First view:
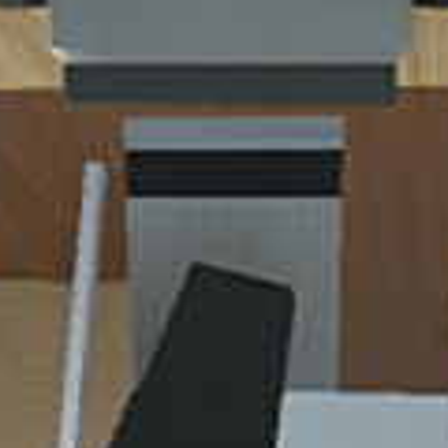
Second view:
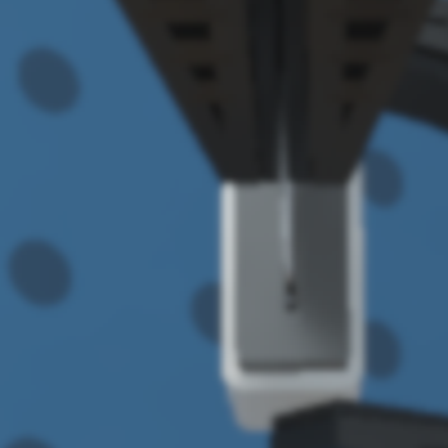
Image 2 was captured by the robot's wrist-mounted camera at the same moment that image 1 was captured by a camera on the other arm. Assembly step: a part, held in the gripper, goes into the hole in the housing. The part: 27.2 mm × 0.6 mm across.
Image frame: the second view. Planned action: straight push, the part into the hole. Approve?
Yes. It's lined up and straight, so guide it straight in.
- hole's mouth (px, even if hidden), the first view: (232, 99)
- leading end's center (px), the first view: (233, 117)
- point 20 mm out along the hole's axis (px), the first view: (233, 257)
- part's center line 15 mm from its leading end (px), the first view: (234, 235)
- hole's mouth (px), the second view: (291, 187)
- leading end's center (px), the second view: (290, 182)
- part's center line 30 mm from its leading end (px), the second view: (283, 73)
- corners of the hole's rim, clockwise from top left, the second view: (285, 65), (297, 65), (298, 310), (286, 311)
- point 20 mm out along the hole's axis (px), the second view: (288, 121)
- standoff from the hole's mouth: 2.2 mm
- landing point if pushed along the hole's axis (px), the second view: (290, 189)
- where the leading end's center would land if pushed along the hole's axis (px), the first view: (233, 99)
